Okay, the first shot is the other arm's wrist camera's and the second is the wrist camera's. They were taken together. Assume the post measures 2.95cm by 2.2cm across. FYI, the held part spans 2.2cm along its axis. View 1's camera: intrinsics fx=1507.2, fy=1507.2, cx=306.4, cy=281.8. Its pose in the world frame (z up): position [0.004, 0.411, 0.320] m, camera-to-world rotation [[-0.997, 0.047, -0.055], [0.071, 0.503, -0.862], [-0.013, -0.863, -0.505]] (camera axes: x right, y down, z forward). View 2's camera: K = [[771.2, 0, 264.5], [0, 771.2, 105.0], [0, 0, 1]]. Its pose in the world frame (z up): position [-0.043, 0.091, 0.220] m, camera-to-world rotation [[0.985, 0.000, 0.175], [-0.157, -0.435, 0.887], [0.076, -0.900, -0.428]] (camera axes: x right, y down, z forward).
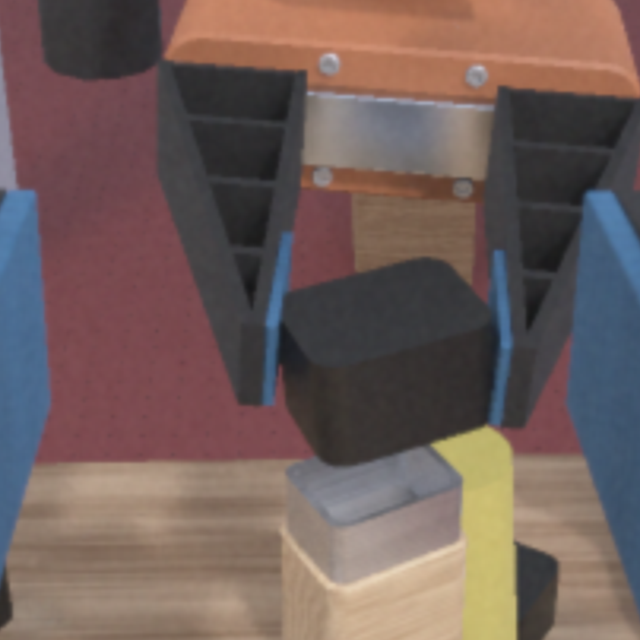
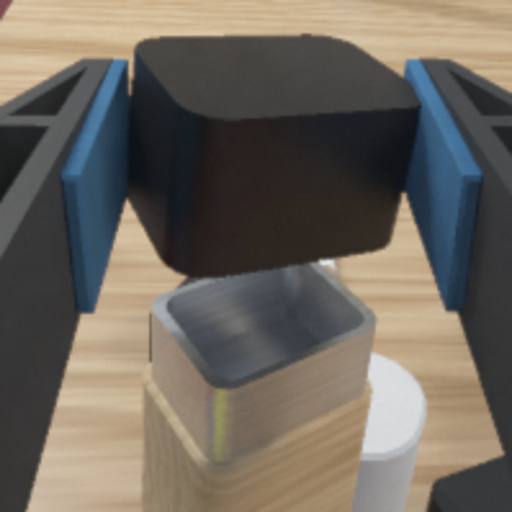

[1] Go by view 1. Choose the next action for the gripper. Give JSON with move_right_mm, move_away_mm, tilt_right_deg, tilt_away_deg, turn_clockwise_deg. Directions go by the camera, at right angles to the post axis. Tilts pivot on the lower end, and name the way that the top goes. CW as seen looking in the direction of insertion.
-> {"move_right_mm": -2.4, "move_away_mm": 1.5, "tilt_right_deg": 4, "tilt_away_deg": 2, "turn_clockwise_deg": -8}
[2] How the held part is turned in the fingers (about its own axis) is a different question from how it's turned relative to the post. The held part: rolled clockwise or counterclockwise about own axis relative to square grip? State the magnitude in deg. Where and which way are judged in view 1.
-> 24° counterclockwise
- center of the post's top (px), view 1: [374, 475]
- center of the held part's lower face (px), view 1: [388, 408]
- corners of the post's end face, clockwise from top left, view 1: [279, 468], [409, 424], [470, 483], [335, 532]
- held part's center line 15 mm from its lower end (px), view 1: [383, 341]
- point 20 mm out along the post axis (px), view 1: [375, 389]
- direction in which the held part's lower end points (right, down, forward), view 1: [0.08, 0.85, 0.53]
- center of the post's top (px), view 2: [265, 311]
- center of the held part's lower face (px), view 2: [256, 211]
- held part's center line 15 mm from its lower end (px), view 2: [271, 117]
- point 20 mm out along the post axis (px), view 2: [275, 199]
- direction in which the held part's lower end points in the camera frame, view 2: [-0.14, 0.91, 0.40]
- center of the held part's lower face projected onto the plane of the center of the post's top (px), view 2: [248, 304]
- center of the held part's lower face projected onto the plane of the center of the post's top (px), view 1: [386, 480]
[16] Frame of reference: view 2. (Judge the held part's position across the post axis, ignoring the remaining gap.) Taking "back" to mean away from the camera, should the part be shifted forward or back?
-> forward
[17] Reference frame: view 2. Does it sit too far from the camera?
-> Yes.
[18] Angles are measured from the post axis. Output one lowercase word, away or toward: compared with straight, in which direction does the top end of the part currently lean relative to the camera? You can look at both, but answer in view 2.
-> away
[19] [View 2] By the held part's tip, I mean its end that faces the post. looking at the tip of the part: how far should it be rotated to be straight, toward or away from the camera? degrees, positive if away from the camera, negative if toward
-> +2°
